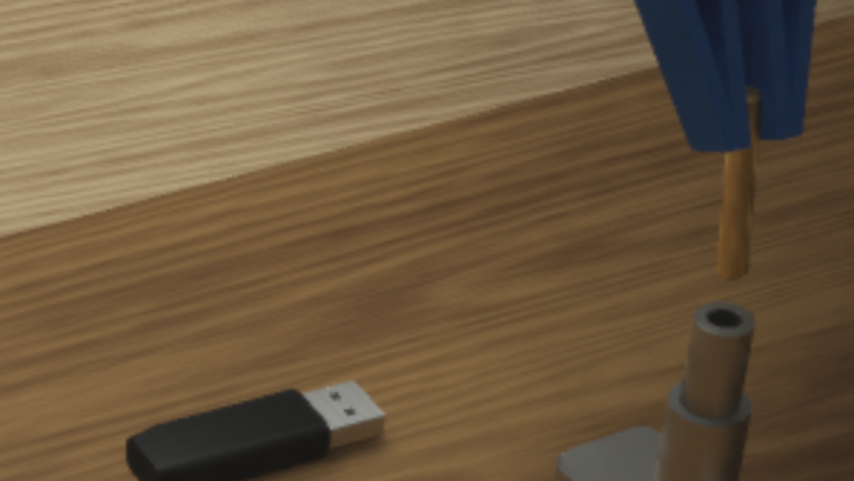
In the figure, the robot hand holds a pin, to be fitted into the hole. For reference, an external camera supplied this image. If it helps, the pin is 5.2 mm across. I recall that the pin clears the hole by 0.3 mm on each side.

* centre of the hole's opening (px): (724, 317)
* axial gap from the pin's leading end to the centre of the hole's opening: 9.0 mm
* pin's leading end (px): (732, 274)
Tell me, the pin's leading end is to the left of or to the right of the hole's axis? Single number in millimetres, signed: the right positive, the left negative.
0.0
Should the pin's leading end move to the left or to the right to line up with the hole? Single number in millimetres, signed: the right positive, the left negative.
0.0
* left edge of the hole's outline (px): (707, 314)
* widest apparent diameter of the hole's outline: 35 px
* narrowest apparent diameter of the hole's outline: 19 px
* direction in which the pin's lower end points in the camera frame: [0.06, 0.82, 0.57]
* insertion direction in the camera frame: [-0.01, 0.77, 0.63]
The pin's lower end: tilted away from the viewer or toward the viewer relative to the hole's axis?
toward
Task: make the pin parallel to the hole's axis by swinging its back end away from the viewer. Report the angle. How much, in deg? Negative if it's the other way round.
-4
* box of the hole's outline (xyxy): [707, 307, 742, 327]
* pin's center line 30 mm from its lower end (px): (745, 109)
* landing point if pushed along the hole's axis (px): (724, 319)
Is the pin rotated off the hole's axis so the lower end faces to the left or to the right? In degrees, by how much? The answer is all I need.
right, 5 deg
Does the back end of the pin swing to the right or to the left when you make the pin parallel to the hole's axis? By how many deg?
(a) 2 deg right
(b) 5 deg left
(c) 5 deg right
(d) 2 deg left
c
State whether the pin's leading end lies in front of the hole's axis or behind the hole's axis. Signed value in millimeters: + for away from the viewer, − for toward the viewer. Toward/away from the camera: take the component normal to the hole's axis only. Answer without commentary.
-0.6
